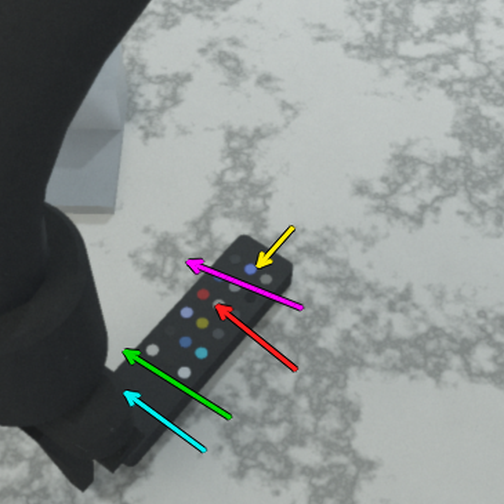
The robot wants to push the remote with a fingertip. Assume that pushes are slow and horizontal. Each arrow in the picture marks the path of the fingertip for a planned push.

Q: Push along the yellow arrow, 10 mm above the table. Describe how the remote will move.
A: It slides along with almost no turn.
